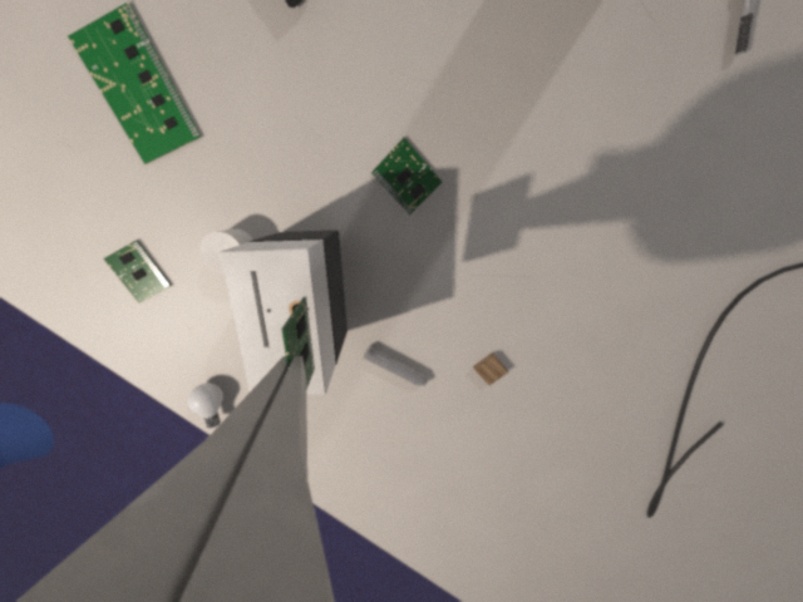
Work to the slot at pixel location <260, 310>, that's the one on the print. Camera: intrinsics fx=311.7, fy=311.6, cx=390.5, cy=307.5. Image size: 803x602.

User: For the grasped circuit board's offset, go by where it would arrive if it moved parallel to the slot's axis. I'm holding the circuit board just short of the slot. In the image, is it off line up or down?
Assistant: down
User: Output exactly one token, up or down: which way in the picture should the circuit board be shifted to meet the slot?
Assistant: up
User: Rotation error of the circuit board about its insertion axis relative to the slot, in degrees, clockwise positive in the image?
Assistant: +2
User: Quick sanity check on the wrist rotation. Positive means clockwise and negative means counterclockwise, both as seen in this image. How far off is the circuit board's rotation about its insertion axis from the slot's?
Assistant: 2°
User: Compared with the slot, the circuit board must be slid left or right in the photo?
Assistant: Left
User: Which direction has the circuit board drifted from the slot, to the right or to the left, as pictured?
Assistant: It has drifted to the right.
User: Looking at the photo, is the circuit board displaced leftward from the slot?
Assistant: No
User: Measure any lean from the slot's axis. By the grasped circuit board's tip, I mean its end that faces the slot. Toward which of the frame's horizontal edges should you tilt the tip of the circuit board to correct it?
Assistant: Toward the bottom edge
